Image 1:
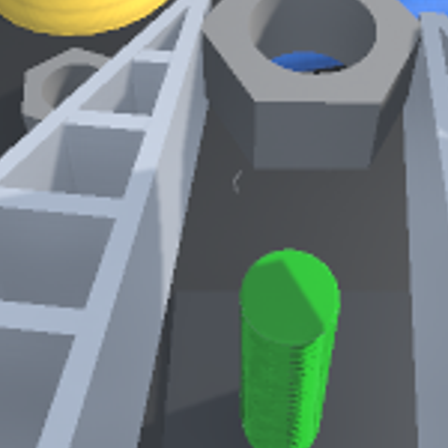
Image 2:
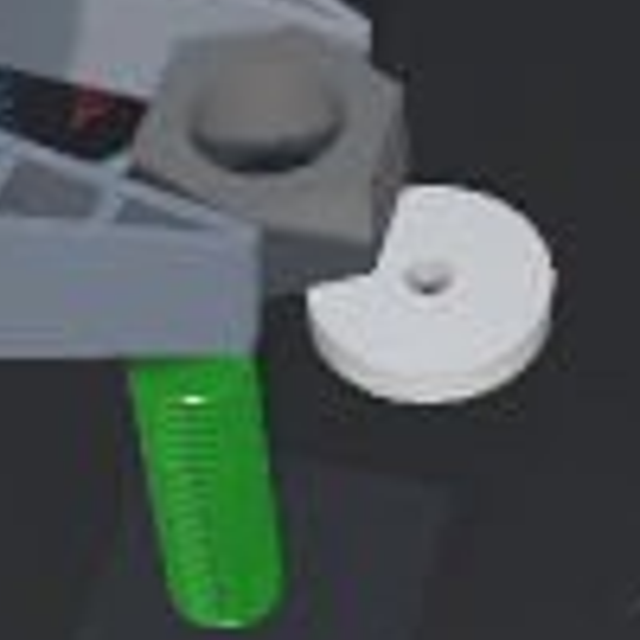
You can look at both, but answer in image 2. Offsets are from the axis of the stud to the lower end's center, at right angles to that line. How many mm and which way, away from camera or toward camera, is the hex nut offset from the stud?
6.8 mm toward the camera.

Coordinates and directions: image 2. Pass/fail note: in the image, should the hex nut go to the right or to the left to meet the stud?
To the left

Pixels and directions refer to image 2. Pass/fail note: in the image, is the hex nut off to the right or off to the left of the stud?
Off to the right

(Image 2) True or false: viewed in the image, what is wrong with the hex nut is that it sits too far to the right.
True
